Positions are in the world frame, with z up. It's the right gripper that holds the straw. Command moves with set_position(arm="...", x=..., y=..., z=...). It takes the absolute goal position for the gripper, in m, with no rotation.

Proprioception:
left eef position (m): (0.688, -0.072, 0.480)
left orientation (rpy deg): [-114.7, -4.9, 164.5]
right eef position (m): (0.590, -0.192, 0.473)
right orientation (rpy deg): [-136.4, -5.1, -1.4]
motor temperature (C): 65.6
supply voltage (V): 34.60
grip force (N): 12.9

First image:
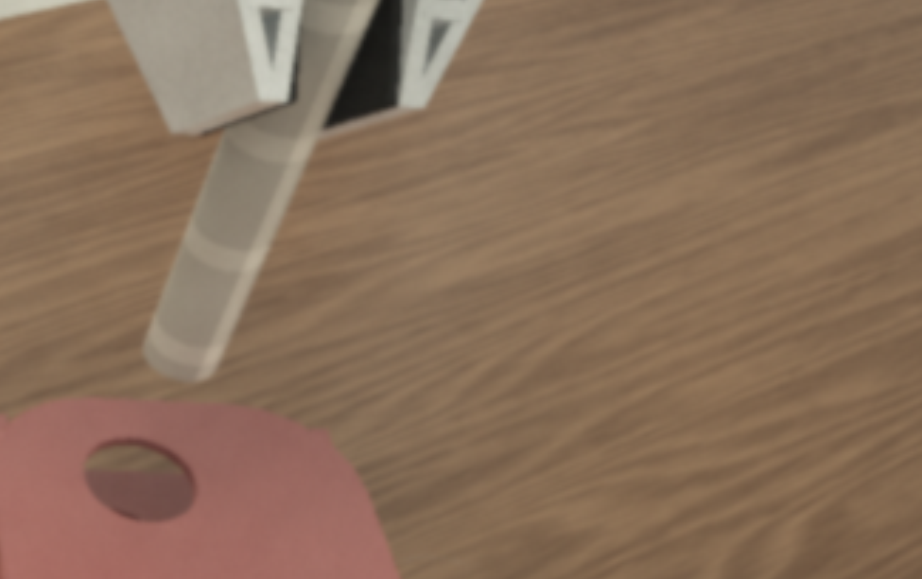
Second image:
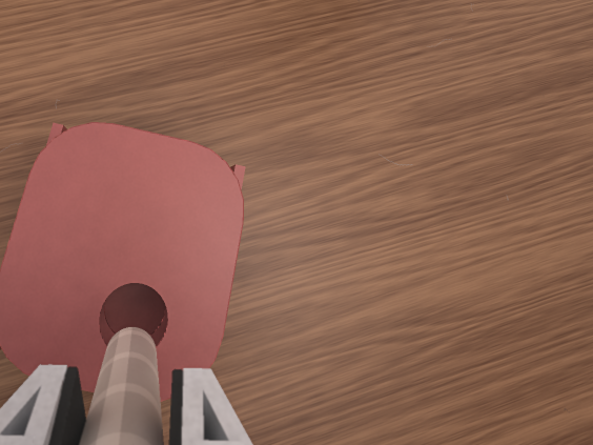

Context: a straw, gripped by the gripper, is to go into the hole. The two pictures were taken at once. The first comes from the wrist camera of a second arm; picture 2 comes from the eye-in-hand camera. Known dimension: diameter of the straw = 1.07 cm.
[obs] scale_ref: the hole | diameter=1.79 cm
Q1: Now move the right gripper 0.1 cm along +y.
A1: set_position(arm="right", x=0.590, y=-0.191, z=0.473)
